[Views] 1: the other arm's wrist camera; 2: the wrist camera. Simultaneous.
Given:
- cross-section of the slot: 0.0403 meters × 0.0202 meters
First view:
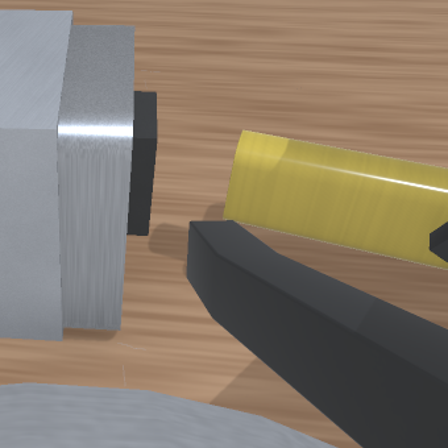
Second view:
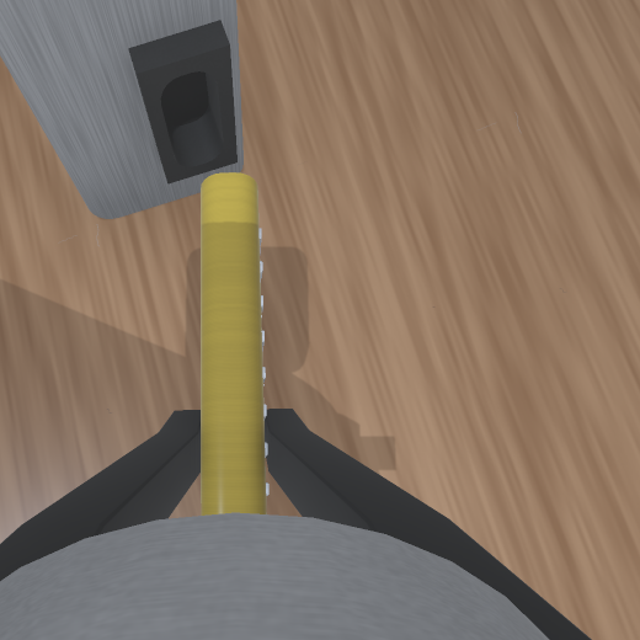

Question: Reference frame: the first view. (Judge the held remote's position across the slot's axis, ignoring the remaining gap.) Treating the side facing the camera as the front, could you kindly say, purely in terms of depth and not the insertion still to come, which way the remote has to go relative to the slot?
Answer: Toward the front
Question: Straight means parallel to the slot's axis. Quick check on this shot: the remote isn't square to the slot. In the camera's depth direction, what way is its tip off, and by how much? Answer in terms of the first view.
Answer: Away from the camera, 13°
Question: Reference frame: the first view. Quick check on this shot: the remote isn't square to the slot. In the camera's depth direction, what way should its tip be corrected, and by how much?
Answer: Toward the camera, 13°
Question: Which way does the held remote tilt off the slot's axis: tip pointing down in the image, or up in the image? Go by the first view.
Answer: Up
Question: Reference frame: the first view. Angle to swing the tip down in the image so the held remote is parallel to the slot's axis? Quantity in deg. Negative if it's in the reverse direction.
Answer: +10
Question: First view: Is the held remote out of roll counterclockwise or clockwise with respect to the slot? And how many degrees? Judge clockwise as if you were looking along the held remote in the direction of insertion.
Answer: 3° clockwise
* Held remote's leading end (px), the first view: (232, 175)
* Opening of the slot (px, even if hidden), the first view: (152, 165)
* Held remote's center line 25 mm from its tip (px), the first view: (295, 188)
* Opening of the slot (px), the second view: (194, 124)
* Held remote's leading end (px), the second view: (229, 210)
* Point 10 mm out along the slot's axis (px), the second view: (202, 147)
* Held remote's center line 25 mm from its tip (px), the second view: (230, 273)
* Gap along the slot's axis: 33.0 mm
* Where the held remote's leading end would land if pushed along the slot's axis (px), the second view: (204, 136)
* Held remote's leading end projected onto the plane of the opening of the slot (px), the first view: (151, 173)
